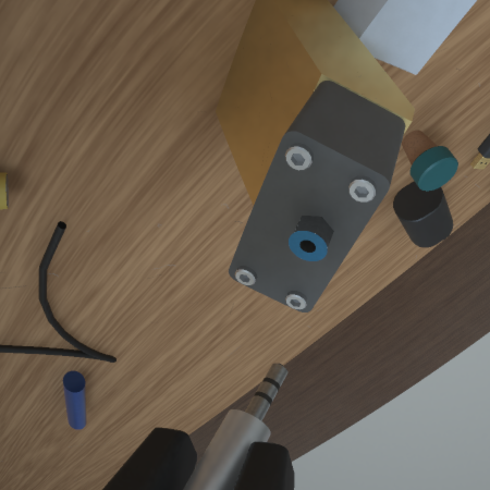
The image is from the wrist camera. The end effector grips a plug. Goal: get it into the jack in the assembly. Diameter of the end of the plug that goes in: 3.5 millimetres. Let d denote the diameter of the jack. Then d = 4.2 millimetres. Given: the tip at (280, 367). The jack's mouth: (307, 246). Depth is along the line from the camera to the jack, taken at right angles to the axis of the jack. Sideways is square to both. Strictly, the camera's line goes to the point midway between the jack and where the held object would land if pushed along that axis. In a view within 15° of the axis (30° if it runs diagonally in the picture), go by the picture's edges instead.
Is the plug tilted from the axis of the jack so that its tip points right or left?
right
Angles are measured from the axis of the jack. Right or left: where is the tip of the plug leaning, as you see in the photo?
right
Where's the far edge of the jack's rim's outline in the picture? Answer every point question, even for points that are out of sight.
(305, 251)
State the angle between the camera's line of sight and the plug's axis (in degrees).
61
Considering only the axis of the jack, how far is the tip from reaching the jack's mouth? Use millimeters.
35.4 mm
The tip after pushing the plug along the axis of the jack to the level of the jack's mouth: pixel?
(323, 249)
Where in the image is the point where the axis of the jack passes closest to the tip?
(261, 362)
